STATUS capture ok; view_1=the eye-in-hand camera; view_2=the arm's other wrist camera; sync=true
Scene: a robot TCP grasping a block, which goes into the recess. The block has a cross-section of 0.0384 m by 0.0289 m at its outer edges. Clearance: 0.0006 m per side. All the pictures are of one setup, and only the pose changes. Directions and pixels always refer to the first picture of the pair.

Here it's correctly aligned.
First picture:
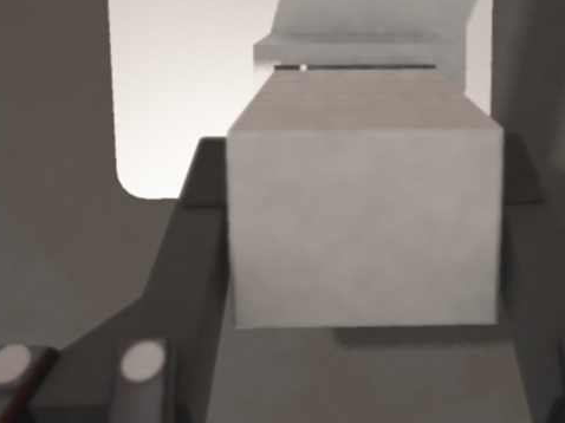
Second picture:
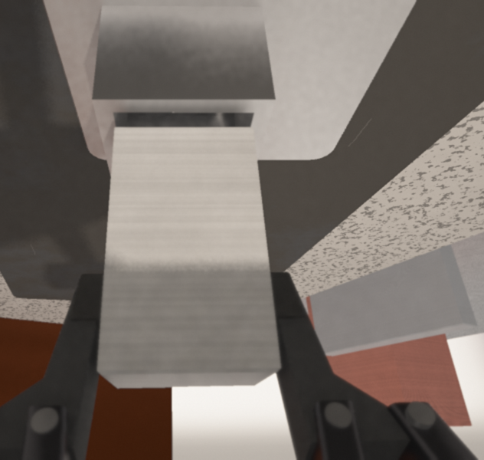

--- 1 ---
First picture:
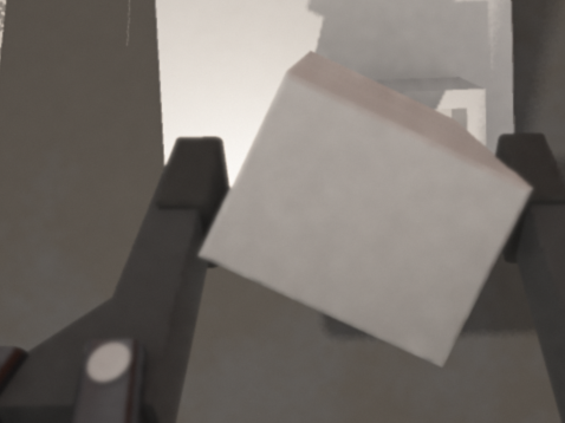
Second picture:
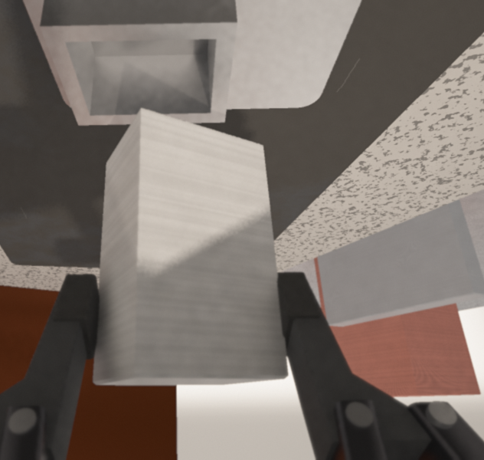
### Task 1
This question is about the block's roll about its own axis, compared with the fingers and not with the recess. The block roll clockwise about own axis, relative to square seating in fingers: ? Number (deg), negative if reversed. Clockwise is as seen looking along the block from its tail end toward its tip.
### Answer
+26
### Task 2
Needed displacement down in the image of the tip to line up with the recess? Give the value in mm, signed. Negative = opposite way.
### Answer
+10.7
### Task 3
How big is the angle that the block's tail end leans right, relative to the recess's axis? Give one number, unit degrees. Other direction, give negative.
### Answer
0
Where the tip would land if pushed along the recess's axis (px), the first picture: x=355, y=127

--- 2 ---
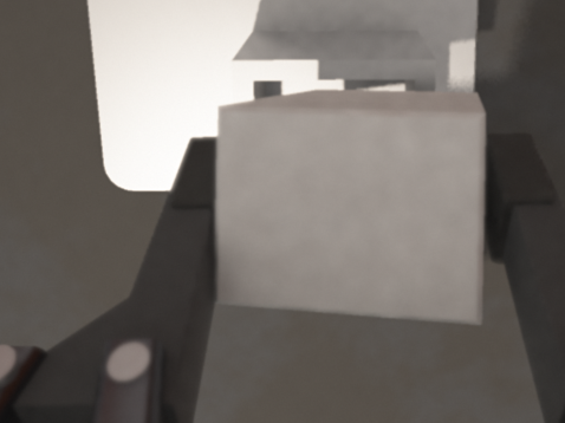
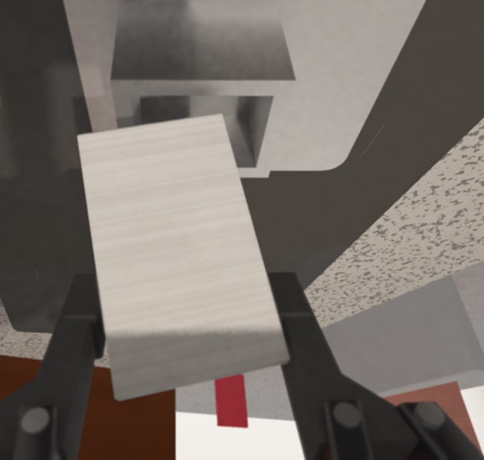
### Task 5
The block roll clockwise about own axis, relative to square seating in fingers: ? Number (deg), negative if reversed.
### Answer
+1
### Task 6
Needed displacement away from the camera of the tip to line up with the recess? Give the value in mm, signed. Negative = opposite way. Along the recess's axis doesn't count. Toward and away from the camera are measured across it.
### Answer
-2.2
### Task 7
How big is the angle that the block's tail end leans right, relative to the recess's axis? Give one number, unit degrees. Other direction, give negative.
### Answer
-10
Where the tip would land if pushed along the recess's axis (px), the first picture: x=392, y=140

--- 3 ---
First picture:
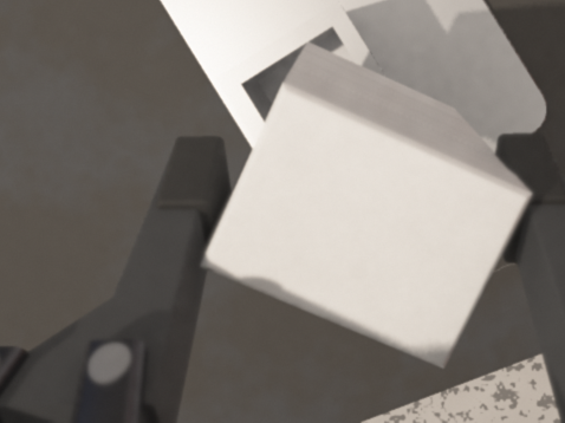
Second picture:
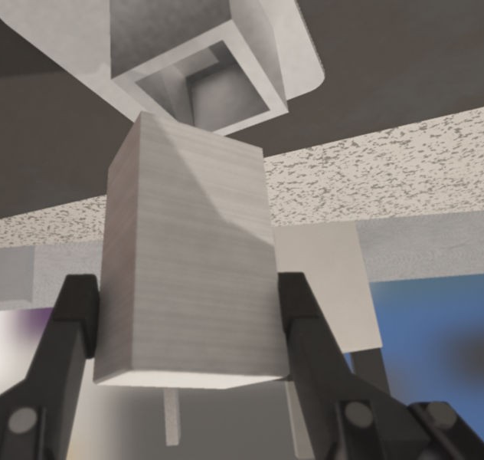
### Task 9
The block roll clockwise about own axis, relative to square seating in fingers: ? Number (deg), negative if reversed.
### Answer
+25
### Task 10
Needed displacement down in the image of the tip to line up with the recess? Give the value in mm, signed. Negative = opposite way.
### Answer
-1.1
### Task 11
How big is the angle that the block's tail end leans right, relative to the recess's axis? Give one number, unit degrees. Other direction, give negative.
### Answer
+3
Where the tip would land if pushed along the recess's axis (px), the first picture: x=358, y=120

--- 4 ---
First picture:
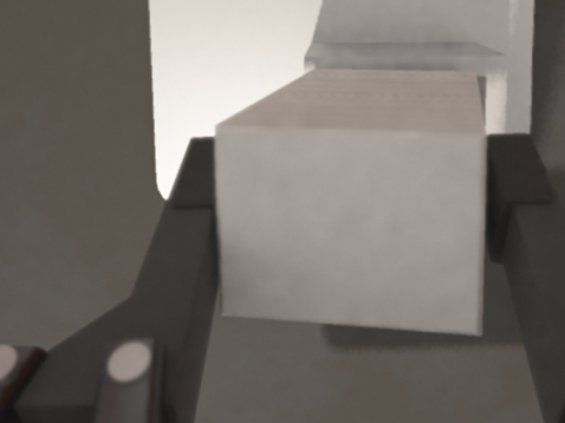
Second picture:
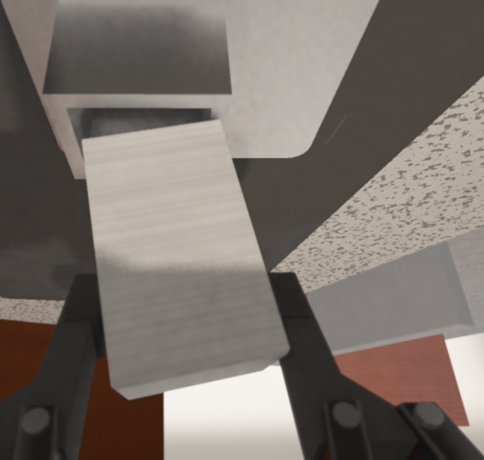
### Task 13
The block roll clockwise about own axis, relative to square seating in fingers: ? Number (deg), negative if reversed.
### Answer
0
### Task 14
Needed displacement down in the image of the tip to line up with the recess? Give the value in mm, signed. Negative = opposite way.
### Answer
+2.8
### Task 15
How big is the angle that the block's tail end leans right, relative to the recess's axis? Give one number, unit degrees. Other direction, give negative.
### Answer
-10
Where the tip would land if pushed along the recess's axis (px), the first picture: x=392, y=125
